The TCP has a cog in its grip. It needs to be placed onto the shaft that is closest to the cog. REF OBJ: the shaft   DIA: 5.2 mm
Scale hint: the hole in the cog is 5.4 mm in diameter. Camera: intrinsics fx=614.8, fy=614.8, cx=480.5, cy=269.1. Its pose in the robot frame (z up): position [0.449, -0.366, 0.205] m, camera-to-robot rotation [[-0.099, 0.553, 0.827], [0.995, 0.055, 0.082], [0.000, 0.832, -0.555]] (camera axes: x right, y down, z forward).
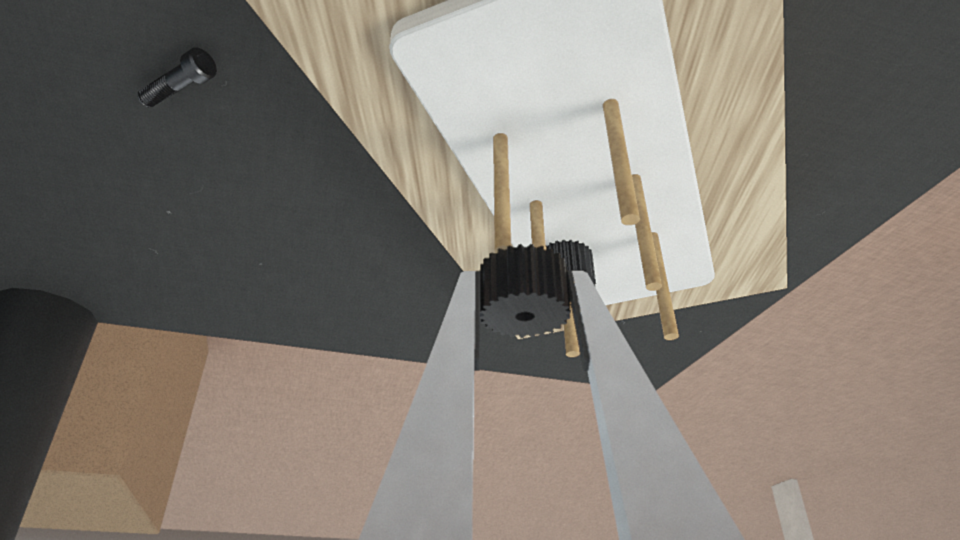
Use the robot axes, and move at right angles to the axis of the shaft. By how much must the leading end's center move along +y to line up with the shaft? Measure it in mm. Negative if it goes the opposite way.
-4.8

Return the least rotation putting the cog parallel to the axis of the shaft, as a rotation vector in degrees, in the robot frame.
[0, 0, 0]

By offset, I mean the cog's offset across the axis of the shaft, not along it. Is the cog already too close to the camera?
Yes

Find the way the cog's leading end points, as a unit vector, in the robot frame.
[0.00, 0.00, -1.00]
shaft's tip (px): (503, 250)
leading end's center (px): (522, 269)
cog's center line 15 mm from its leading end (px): (524, 315)
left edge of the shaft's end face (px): (494, 251)
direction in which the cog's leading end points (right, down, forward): [0.00, -0.83, 0.56]
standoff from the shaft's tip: 9.4 mm
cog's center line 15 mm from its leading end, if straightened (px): (524, 315)
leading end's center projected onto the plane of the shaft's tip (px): (521, 242)
